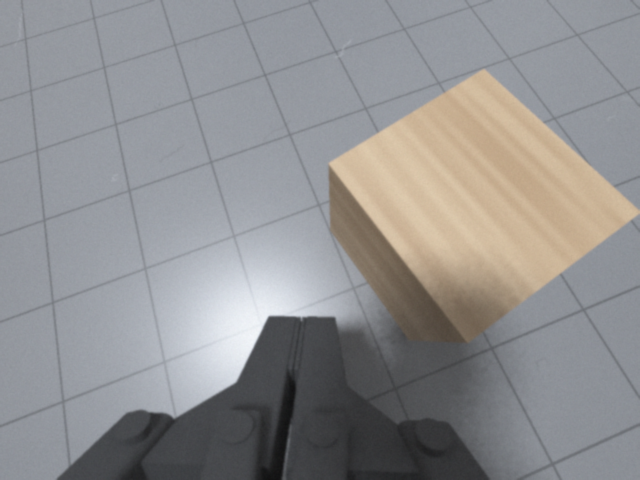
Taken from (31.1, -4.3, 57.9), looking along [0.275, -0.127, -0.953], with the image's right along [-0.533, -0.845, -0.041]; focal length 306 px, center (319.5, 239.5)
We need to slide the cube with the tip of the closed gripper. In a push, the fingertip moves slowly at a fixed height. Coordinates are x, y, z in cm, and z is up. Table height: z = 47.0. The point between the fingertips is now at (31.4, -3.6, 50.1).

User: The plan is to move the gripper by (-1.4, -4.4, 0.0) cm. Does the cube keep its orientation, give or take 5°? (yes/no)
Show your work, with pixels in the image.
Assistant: The push goes from (302, 339) to (483, 290).
In the image, it goes mostly right.
The center of mass is at (441, 224). Projected to the push's height, it's at (450, 214).
The push's line passes below the center of mass.
Pushing right, below the center of mass, turns it counterclockwise.
Answer: no

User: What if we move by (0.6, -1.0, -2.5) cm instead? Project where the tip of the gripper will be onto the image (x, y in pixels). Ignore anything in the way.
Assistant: (326, 306)
